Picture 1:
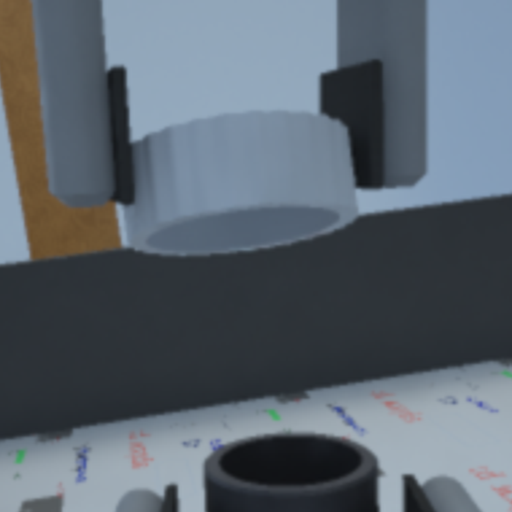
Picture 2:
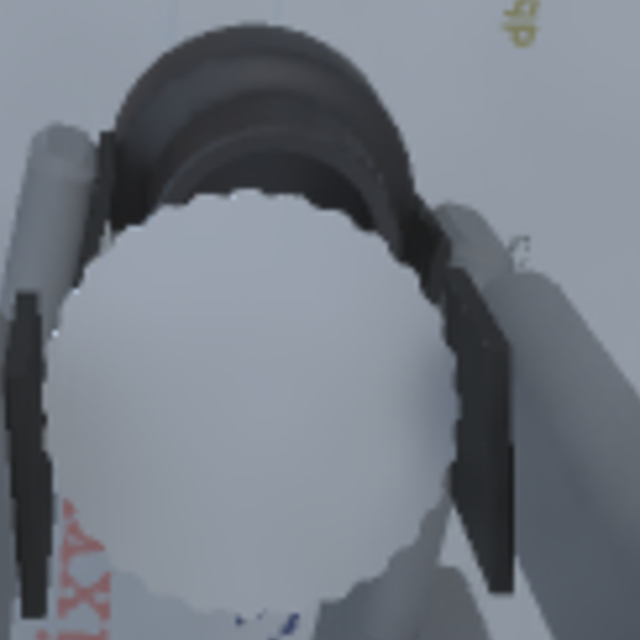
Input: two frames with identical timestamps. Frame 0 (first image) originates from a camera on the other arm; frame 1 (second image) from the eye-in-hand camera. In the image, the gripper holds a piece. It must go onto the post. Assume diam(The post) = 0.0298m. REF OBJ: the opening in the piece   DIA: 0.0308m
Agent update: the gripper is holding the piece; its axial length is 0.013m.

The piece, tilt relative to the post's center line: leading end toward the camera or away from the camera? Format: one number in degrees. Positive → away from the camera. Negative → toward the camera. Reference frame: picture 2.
17
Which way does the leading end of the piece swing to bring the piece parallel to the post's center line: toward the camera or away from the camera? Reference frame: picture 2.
Toward
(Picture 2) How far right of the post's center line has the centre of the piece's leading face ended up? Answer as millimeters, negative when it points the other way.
-6.3
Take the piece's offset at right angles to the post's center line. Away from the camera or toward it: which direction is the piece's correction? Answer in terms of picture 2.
Away from the camera.
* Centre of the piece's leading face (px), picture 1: (243, 231)
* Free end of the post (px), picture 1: (290, 459)
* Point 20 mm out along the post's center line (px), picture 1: (286, 344)
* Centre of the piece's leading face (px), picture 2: (242, 384)
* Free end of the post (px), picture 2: (274, 250)
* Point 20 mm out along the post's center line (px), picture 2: (291, 312)
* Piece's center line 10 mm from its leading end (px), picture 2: (247, 397)
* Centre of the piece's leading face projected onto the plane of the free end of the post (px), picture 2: (218, 250)
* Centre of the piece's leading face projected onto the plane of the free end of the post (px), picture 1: (252, 463)
